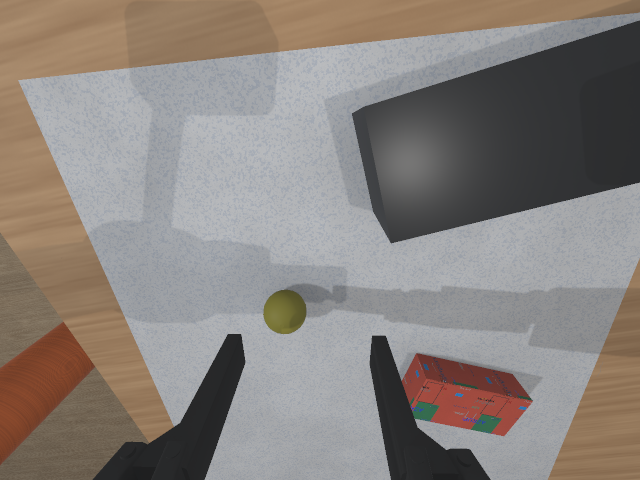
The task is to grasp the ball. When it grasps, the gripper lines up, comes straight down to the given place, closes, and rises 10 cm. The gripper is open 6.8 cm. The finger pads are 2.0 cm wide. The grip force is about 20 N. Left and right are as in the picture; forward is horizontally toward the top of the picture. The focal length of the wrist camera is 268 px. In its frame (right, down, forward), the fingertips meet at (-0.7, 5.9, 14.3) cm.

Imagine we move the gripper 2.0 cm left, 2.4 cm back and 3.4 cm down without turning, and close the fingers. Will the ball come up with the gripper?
No

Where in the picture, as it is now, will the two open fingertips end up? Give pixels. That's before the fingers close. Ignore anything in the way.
(232, 338) and (330, 339)

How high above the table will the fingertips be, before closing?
2.3 cm

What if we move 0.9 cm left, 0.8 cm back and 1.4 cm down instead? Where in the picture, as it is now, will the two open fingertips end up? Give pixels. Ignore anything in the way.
(236, 340) and (350, 342)

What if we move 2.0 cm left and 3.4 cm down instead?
(227, 309) and (331, 310)

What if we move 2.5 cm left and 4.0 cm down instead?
(223, 303) and (324, 304)

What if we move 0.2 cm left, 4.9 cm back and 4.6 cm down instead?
(265, 351) and (353, 353)

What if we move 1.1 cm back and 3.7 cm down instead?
(260, 320) and (361, 321)

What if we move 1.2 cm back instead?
(245, 365) and (369, 367)

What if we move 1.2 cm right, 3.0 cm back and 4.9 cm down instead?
(283, 329) and (374, 330)
